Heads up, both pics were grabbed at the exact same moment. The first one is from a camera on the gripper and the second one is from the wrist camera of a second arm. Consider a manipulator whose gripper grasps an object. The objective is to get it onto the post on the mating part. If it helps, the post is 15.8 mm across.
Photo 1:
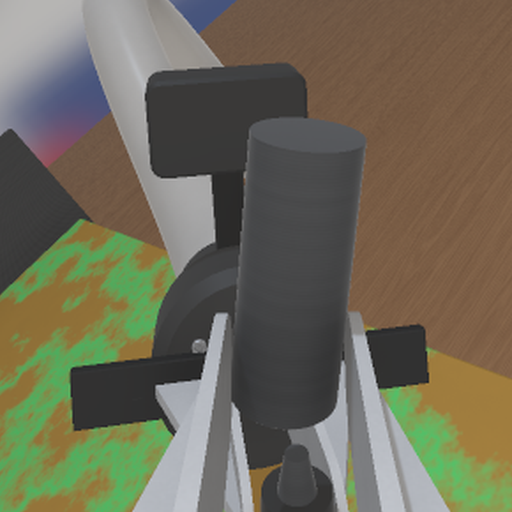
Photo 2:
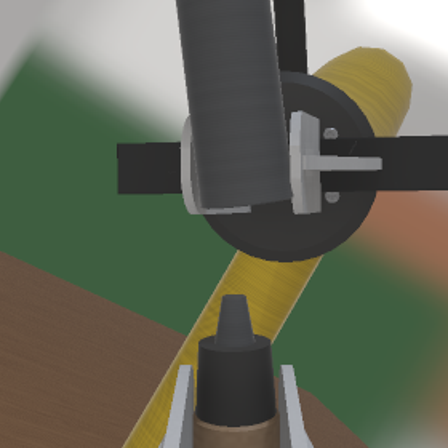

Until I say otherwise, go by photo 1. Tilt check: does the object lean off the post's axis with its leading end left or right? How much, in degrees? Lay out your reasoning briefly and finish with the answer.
Leading end at [283, 393]
30 mm back along its center line: [297, 239]
If it were straight, that would be at [280, 241]
The difference has a component of 17.6 px right
At about 5.85 px/mm, that's 17.6 / 5.85 = 3.0 mm
Its rear end leans asin(3.0 / 30) = 6° that way, so its leading end points left
Final answer: left, 6°
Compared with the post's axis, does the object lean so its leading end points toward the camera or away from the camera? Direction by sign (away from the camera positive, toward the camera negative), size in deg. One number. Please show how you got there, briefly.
If it were straight, the object would be seen about 52° from end-on
It's seen about 54° from end-on
Its rear end leans 54 - 52 = 2° away from the camera, so its leading end points toward the camera
Final answer: -2
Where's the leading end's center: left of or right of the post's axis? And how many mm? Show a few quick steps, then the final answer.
Leading end at [283, 393], post at [296, 453]
Gap along the axis ≈ 18.0 mm
Pushed straight on, it lands at [285, 476]
Its miss has a component of 11.9 px left
Scale that way ≈ 5.25 px/mm
Offset = 11.9 / 5.25 = 2.3 mm
Final answer: left, 2.3 mm
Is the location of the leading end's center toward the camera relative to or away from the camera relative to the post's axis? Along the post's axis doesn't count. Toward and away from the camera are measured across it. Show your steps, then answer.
Photo 1: leading end at [283, 393], post at [296, 453]
Photo 2: leading end at [247, 202], post at [234, 296]
Let g be the gap along the axis, d the offset away from photo 1's camera, and s the offset to the right in photo 1
s ≈ -2.3 mm
In photo 1 it looks 9.6 mm out along the axis: 0.74 g + 0.67 d + 0.01 s = 9.6
In photo 2 it looks 18.7 mm out along the axis: 0.98 g - 0.18 d + 0.03 s = 18.7
Solving: g = 18.1 mm, d = -5.6 mm
Final answer: toward
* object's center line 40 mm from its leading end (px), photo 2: [224, 11]
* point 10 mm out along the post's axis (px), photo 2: [233, 244]
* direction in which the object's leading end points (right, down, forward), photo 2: [0.12, 0.99, -0.04]
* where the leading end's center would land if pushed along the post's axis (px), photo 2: [249, 291]
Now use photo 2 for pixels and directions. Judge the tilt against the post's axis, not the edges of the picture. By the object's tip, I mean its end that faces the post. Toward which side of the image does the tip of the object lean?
Right
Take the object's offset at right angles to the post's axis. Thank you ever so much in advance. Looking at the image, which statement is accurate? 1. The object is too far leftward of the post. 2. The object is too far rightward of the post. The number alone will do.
2
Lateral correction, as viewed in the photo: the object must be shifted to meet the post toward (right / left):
Left
